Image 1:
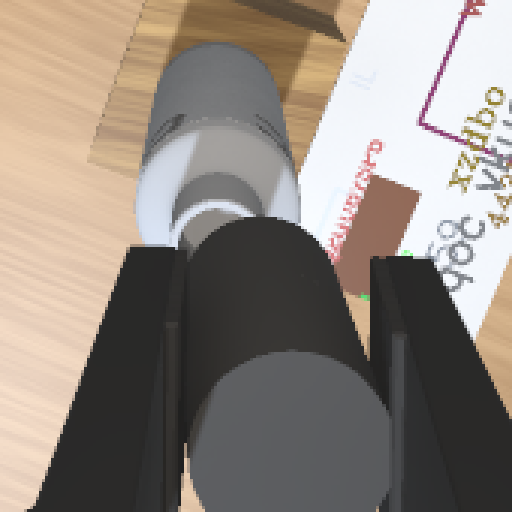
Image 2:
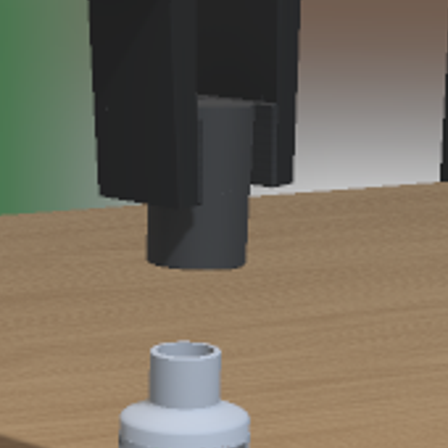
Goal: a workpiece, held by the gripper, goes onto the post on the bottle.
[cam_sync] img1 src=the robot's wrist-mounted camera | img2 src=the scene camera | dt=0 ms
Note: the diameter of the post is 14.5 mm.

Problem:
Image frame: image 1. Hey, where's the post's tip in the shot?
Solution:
(218, 248)
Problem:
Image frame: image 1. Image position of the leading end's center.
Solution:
(259, 292)
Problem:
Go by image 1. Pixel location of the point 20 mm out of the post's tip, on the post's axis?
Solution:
(219, 320)
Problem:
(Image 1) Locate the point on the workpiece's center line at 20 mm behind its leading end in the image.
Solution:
(277, 383)
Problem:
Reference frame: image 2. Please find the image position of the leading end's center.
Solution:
(195, 262)
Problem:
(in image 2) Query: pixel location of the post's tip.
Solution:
(185, 349)
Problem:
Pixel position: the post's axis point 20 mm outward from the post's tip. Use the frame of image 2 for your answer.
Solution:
(186, 251)
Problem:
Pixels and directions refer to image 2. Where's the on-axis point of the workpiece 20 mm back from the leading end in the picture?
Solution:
(200, 162)
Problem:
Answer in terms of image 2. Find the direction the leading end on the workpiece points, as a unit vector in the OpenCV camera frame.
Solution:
[-0.03, 0.95, 0.30]
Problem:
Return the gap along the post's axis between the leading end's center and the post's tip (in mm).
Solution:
16.8 mm
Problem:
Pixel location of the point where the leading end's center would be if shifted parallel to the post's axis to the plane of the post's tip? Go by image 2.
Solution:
(194, 343)
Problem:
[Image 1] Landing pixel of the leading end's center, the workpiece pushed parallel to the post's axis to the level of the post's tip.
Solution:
(254, 234)
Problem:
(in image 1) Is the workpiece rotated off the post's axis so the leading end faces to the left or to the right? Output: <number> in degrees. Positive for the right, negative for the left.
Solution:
-3
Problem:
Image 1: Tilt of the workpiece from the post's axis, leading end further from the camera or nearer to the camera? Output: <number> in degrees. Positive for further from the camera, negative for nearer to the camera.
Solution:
0
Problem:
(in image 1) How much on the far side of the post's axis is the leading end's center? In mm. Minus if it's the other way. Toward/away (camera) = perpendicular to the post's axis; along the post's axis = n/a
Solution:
-1.8
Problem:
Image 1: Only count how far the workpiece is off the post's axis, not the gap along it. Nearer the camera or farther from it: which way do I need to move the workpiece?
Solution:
Farther from it.
